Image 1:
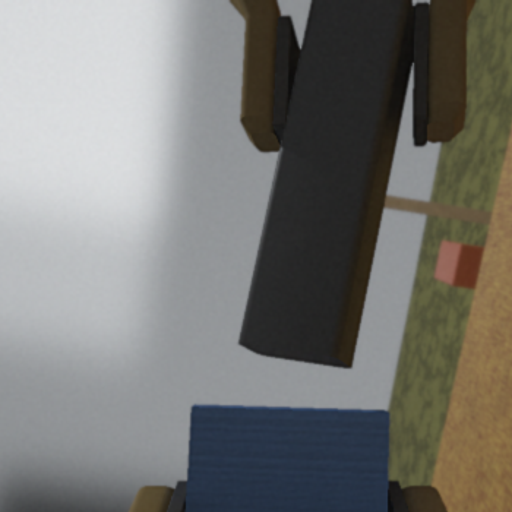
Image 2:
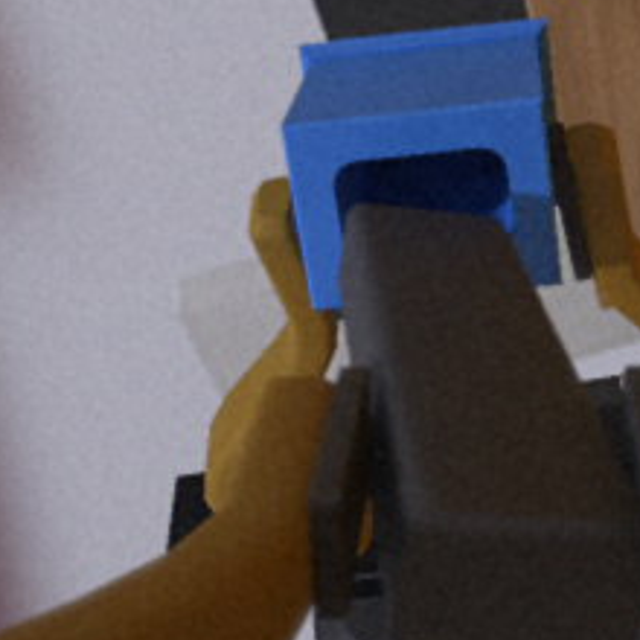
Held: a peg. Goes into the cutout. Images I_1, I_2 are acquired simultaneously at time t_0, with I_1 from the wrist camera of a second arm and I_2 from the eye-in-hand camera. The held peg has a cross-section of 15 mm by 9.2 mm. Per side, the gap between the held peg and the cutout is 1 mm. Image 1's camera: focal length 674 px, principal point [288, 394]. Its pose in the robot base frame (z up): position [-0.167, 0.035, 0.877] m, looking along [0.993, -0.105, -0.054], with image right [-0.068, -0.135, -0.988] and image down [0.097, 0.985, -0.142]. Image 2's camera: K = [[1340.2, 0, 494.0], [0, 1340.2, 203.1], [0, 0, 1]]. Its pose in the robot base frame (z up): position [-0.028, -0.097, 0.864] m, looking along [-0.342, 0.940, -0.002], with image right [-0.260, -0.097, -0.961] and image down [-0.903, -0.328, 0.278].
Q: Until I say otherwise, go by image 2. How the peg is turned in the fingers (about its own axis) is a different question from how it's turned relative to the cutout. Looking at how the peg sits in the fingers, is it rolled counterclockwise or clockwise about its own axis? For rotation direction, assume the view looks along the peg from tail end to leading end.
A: clockwise
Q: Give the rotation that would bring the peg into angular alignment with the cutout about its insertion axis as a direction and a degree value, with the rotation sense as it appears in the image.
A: anticlockwise 16.2 deg
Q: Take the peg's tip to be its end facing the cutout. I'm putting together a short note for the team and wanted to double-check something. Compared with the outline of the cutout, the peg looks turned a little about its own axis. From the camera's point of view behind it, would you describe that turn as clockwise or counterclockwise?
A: Clockwise
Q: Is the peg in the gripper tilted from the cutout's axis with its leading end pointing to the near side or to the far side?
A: far side
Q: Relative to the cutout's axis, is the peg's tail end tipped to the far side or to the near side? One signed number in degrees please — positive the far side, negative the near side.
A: -2.1
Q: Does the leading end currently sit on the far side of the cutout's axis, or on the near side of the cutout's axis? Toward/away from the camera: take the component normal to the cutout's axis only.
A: far side
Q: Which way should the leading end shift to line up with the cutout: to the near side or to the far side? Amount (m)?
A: near side, 0.002 m
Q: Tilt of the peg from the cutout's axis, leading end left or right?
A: left
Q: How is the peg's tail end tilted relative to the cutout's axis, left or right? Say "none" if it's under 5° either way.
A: right
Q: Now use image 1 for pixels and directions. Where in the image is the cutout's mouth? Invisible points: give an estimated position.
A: [294, 412]
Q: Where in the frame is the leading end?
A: [295, 356]
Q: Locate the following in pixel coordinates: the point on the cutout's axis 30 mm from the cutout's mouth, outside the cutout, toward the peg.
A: [302, 208]
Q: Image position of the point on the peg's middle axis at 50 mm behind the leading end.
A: [363, 24]
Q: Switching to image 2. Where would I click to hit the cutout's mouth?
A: [424, 208]
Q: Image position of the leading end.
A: [422, 256]
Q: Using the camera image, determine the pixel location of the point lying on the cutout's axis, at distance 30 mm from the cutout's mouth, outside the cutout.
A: [406, 347]
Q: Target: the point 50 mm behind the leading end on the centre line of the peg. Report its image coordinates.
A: [521, 573]
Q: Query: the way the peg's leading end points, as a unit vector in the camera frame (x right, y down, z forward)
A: [-0.17, -0.33, 0.93]
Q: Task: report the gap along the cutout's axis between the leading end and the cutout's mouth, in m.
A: 0.008 m
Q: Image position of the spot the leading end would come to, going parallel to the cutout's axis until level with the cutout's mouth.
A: [425, 225]
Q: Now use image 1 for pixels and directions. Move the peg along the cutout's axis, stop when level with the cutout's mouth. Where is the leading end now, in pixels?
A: [293, 411]
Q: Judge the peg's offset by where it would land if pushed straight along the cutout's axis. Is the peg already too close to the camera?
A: Yes
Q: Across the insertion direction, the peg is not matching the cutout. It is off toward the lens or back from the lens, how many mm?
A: Toward the lens, 2 mm.
